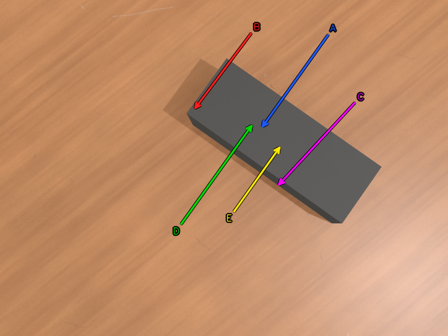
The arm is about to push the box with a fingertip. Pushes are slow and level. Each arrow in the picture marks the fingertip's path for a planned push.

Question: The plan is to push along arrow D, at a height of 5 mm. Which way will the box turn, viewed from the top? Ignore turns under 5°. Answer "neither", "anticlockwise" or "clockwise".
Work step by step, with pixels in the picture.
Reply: The push goes from (181, 223) to (251, 126).
In the picture, it goes mostly up.
The center of mass is at (281, 144).
The push's line passes left of the center of mass.
Pushing up, left of the center of mass, turns it clockwise.
Answer: clockwise
